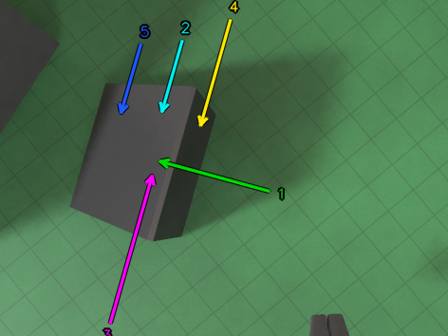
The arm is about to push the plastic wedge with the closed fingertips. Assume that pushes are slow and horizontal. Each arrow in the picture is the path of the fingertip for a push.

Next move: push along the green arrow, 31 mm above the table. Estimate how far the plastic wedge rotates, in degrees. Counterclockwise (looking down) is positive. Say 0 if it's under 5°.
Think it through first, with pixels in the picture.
The push goes from [268, 191] to [160, 161].
In the picture, it goes mostly left.
The center of mass is at [150, 160]. Projected to the push's height, it's at [134, 154].
The push's line passes through the center of mass.
Pushing left, through the center of mass, slides it with almost no turn.
Answer: 0
